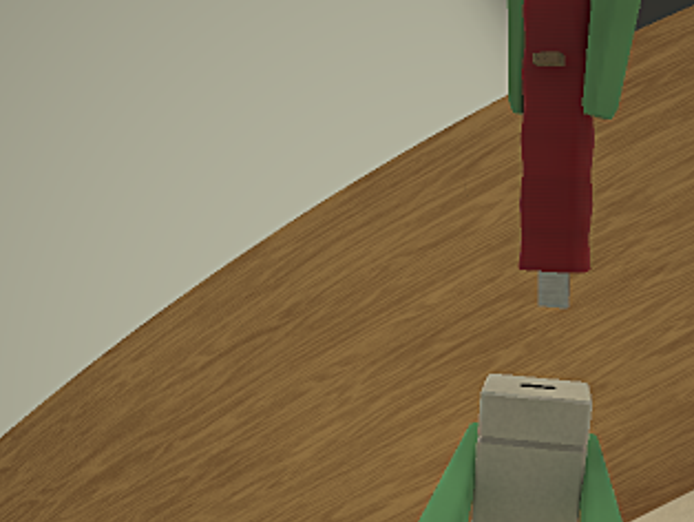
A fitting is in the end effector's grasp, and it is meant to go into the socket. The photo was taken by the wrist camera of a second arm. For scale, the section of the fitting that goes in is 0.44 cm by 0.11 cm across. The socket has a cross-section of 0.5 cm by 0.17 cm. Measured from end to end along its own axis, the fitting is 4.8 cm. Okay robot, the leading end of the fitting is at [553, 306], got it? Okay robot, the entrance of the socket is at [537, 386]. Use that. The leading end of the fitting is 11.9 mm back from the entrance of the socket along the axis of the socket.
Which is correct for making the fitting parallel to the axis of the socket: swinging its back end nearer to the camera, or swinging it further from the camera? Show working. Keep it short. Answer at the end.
Tip at [553, 306]
30 mm back along its center line: [558, 99]
If it were straight, that would be at [572, 101]
The difference has a component of 1.8 px nearer to the camera
At about 1.13 px/mm, that's 1.8 / 1.13 = 1.6 mm
Its back end leans asin(1.6 / 30) = 3° that way, so its tip points further from the camera
=> further
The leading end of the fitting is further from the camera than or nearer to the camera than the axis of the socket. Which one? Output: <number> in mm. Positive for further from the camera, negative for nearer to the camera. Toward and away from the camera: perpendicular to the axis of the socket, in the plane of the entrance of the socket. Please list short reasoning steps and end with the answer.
Tip at [553, 306], socket at [537, 386]
Gap along the axis ≈ 11.9 mm
Pushed straight in, it lands at [545, 386]
Its miss has a component of 0.9 px further from the camera
Scale that way ≈ 1.53 px/mm
Offset = 0.9 / 1.53 = 0.6 mm
=> +0.6
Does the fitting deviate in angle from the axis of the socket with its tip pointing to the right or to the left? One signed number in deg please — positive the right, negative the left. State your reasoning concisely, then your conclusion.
Tip at [553, 306]
30 mm back along its center line: [558, 99]
If it were straight, that would be at [572, 101]
The difference has a component of 13.5 px to the left
At about 7.11 px/mm, that's 13.5 / 7.11 = 1.9 mm
Its back end leans asin(1.9 / 30) = 4° that way, so its tip points to the right
=> +4
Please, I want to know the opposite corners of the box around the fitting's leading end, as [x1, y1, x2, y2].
[537, 305, 569, 308]
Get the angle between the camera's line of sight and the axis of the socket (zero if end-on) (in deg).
77°
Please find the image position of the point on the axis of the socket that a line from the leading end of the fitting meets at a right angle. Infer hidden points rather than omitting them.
[545, 306]
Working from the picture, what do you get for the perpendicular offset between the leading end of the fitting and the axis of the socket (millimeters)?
1.3 mm
